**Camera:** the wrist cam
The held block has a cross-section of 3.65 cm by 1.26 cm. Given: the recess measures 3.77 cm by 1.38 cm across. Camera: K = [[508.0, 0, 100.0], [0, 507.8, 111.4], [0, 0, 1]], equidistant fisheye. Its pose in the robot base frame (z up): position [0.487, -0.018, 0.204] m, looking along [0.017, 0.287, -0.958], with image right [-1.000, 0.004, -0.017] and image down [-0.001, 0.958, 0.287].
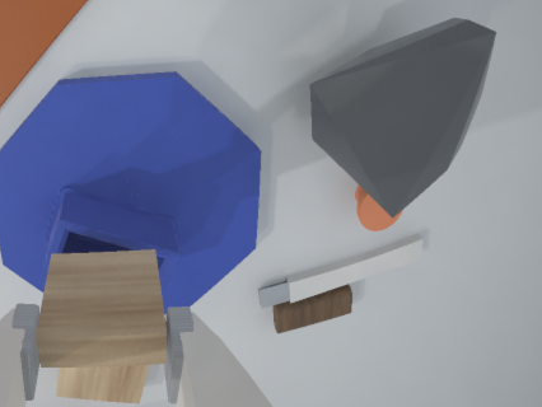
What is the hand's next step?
Turn the held block 22° clockwise, as seen from its back end. Shift the held block 0.0028 m right and 0.0045 m farther from the camera. Then guide it straight in.
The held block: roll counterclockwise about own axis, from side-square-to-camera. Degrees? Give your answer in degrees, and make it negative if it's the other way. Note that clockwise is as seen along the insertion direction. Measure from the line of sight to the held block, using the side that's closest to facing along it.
+5
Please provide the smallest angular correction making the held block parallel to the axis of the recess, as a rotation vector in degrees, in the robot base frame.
[0, 0, 0]
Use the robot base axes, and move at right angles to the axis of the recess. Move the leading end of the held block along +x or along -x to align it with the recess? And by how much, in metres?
0.0028 m -x
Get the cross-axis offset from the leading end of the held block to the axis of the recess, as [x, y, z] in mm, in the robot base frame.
[-2.8, 4.5, 0.0]
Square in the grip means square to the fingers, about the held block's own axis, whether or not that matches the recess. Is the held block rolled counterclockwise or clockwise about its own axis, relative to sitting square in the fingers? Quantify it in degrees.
5° counterclockwise
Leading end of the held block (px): (104, 266)
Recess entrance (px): (111, 262)
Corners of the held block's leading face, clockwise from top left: (51, 253), (155, 249), (155, 278), (55, 282)
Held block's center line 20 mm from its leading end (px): (103, 301)
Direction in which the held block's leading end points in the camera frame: [0.02, -0.29, 0.96]
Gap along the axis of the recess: 0.0093 m
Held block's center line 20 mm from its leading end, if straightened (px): (103, 301)
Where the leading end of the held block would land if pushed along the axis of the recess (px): (104, 252)
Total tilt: 0°
